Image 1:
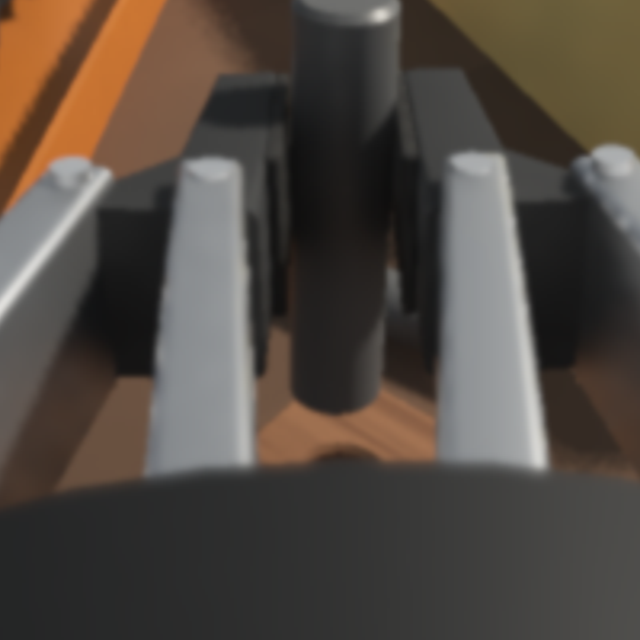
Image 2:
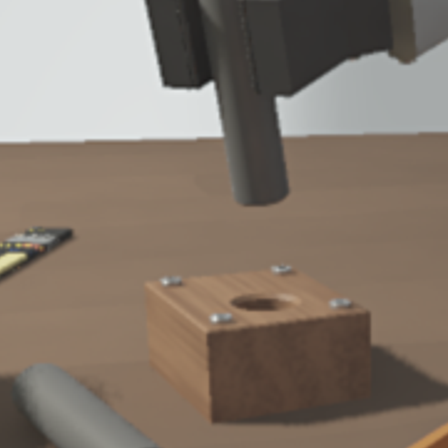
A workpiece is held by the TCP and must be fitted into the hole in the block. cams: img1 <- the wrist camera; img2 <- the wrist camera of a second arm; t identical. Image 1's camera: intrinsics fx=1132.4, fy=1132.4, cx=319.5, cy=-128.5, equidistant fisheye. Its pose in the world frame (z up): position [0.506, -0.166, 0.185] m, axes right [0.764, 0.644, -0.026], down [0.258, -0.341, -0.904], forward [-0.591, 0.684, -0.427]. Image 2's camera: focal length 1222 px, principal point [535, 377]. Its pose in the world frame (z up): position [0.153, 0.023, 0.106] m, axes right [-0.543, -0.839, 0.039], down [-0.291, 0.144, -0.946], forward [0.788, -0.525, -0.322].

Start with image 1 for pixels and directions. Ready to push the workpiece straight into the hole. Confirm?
Not yet. Tilt the workpiece's top 2° left and 10° towards the camera, pivoting on its tip. Then push it straight in.

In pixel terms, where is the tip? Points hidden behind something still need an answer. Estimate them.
[334, 390]

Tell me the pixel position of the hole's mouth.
[338, 483]

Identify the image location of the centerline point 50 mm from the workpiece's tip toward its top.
[343, 97]

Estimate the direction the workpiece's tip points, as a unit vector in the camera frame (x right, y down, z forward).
[-0.02, 0.96, 0.27]

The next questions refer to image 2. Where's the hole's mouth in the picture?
[265, 301]

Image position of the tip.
[262, 199]

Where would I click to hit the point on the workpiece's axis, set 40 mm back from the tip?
[235, 31]

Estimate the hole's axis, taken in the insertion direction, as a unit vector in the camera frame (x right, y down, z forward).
[-0.04, 0.95, 0.32]

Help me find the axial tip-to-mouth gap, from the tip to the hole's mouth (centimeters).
2.58 cm

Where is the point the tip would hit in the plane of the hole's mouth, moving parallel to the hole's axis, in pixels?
[265, 301]

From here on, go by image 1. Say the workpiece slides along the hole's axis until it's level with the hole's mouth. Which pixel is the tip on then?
[337, 483]
